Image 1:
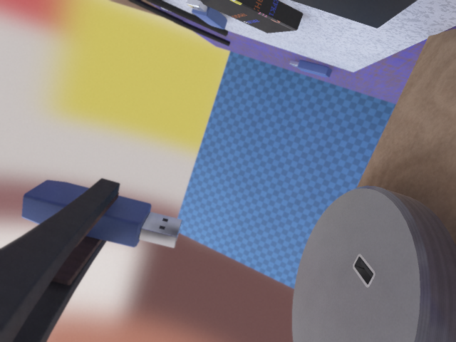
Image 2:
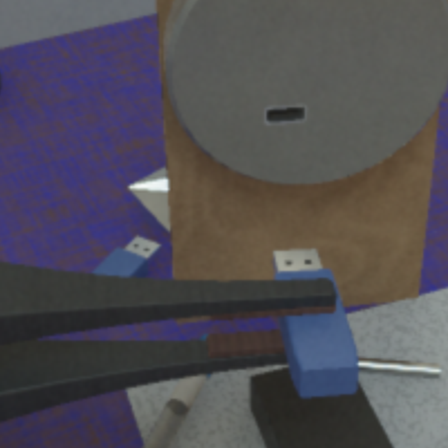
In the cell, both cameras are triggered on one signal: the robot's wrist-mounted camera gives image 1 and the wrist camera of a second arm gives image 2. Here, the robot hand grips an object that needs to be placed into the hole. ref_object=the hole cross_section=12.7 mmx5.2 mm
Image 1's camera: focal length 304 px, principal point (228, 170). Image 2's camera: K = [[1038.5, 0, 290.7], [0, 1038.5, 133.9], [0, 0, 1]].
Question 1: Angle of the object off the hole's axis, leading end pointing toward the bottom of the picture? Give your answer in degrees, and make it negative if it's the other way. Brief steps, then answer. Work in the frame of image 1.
Leading end at (178, 233)
30 mm back along its center line: (91, 211)
If it were straight, that would be at (92, 208)
The difference has a component of 3.7 px toward the bottom of the picture
At about 3.08 px/mm, that's 3.7 / 3.08 = 1.2 mm
Its back end leans asin(1.2 / 30) = 2° that way, so its leading end points toward the top of the picture
Answer: -2
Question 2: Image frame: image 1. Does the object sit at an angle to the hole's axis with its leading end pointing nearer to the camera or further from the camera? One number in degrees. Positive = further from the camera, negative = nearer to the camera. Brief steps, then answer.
If it were straight, the object would be seen about 89° from end-on
It's seen about 91° from end-on
Its back end leans 91 - 89 = 2° further from the camera, so its leading end points nearer to the camera
Answer: -2
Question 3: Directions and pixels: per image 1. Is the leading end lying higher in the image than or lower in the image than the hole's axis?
lower
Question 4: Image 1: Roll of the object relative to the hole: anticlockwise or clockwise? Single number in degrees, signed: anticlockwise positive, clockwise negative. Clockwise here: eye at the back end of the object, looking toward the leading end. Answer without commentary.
-3
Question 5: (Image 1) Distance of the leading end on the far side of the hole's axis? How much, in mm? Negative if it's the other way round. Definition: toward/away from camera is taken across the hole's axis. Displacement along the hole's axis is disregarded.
-7.5
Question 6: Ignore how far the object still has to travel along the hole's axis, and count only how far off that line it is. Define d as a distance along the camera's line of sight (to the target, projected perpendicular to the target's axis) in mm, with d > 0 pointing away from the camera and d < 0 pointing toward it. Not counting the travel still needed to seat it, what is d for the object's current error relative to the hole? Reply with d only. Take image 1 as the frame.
-7.5
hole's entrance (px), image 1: (363, 269)
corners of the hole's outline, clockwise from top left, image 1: (359, 255), (373, 274), (367, 285), (354, 266)
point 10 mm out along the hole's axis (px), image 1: (340, 263)
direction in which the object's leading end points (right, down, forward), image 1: [0.96, 0.26, 0.09]
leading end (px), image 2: (294, 256)
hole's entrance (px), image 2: (285, 114)
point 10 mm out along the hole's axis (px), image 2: (290, 130)
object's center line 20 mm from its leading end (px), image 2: (307, 303)
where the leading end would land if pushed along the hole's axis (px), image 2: (257, 111)
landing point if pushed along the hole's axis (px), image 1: (372, 289)
